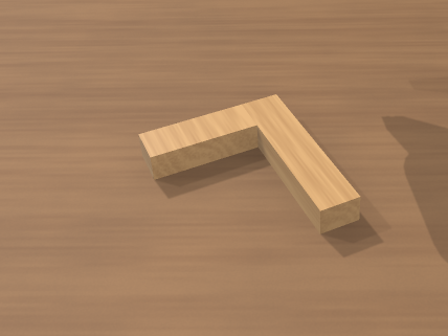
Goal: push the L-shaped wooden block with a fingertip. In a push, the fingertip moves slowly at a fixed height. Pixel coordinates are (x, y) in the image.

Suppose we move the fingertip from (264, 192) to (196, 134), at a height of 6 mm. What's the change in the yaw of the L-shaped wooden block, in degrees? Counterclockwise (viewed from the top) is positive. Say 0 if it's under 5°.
-20
